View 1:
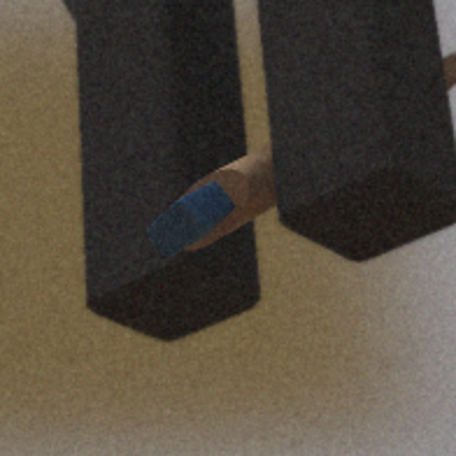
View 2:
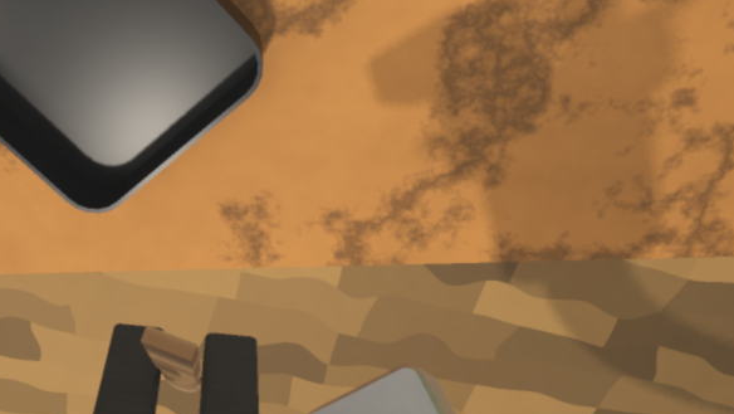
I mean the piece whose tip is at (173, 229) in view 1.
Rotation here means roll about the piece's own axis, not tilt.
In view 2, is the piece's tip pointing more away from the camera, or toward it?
away
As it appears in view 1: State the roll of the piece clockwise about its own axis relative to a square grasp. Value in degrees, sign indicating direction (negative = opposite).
-15
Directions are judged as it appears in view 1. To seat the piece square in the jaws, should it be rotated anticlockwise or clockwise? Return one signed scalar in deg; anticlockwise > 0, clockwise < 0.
-15
